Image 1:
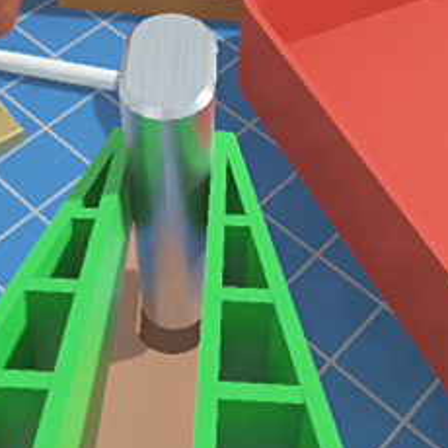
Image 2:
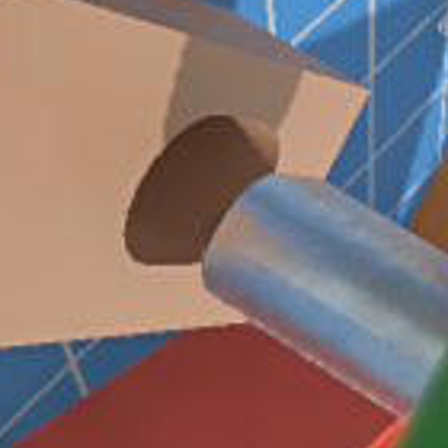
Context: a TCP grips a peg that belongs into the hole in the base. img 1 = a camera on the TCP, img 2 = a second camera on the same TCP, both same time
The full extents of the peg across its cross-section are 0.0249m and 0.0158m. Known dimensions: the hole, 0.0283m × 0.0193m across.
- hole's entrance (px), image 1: [174, 302]
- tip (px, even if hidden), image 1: [176, 285]
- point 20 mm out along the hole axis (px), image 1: [172, 261]
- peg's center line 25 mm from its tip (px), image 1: [174, 228]
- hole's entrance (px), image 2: [207, 192]
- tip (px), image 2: [261, 230]
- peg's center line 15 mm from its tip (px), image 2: [367, 296]
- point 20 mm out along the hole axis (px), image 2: [346, 279]
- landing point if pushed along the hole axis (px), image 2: [207, 196]
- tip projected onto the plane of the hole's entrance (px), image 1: [176, 300]
